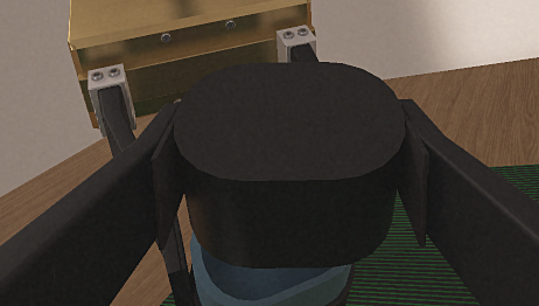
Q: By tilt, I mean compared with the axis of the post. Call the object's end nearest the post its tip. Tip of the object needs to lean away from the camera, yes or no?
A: Yes

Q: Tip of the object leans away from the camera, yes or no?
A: No

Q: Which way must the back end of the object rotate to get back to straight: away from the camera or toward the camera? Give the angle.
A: Toward the camera, 7°

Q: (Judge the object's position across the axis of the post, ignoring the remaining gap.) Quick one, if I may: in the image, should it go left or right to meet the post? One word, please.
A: left

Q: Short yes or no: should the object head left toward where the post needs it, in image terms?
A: Yes

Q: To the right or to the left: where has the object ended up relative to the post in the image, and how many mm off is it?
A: To the right, 4.0 mm

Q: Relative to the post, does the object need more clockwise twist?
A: No.

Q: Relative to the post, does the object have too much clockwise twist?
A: Yes.

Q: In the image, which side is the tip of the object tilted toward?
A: Right

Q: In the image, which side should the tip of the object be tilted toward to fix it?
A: Left
